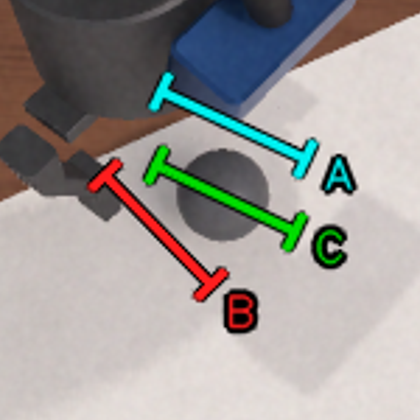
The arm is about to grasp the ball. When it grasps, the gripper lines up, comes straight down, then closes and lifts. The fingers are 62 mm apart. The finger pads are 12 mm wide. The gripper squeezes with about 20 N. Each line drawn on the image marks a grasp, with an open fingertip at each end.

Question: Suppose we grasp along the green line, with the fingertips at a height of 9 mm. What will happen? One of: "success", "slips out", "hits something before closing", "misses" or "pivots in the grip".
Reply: success
